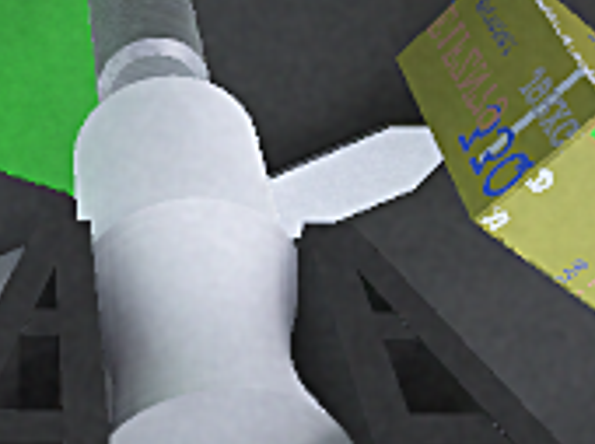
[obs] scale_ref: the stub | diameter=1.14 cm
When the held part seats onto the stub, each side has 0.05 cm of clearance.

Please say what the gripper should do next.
It's lined up and straight, so slide it straight on.
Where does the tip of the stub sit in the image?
[154, 94]
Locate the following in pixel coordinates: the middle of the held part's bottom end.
[164, 155]
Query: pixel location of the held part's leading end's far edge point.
[176, 228]
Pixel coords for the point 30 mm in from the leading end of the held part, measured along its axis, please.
[200, 367]
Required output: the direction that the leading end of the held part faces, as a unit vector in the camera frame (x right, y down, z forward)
[-0.01, -0.66, 0.75]
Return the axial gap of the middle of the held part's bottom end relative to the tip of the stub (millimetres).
11.4 mm
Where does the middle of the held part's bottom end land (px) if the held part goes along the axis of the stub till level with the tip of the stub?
[154, 94]
